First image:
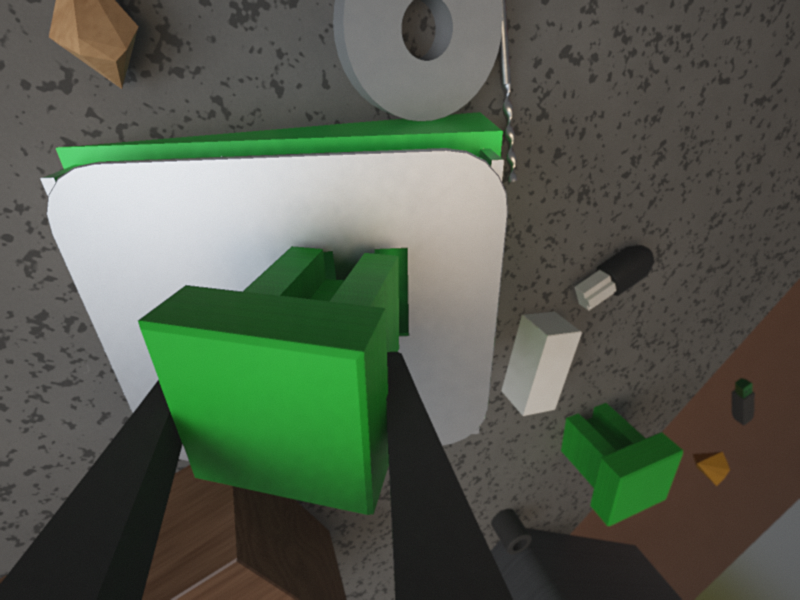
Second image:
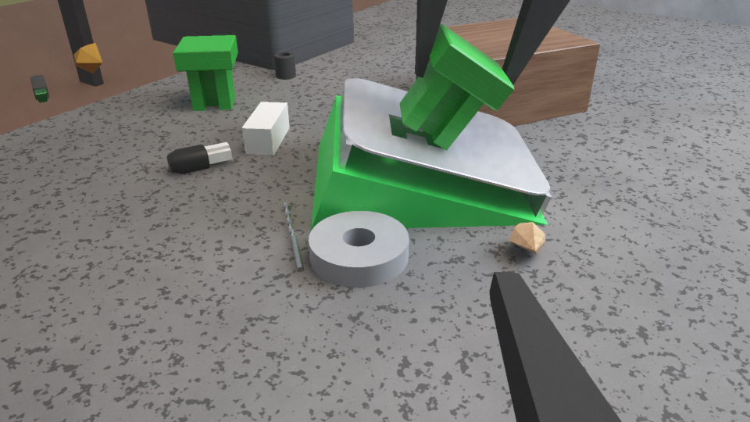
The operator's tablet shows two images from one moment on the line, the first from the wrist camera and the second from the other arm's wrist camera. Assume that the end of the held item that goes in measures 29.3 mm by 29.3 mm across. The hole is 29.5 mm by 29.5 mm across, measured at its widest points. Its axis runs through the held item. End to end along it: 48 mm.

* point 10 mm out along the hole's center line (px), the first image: (356, 315)
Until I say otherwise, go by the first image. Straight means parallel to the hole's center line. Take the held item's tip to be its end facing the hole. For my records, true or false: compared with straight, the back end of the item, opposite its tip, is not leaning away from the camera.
False
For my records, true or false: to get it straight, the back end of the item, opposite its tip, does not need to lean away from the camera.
True
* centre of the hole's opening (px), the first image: (357, 297)
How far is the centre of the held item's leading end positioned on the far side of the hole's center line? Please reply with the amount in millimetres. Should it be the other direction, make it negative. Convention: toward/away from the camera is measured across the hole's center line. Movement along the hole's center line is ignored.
-1.6
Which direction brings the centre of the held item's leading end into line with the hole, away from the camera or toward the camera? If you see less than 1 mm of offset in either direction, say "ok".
away
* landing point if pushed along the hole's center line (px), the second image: (419, 133)
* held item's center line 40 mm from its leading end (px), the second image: (466, 67)
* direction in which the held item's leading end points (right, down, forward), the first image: [0.23, -0.50, 0.84]
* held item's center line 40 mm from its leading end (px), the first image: (282, 397)
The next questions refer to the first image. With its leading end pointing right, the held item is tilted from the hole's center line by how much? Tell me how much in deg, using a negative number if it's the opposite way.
17
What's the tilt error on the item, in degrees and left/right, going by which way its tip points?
17° right
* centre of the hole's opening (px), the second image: (415, 130)
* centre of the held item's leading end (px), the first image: (347, 299)
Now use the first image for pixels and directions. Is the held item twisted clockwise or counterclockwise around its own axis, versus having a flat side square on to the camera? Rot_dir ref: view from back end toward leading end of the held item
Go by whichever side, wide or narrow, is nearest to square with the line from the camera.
counterclockwise
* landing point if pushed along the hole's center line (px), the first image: (348, 291)
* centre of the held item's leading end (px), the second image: (422, 126)
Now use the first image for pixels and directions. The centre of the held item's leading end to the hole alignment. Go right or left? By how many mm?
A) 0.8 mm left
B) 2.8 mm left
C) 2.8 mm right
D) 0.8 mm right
C
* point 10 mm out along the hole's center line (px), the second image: (421, 114)
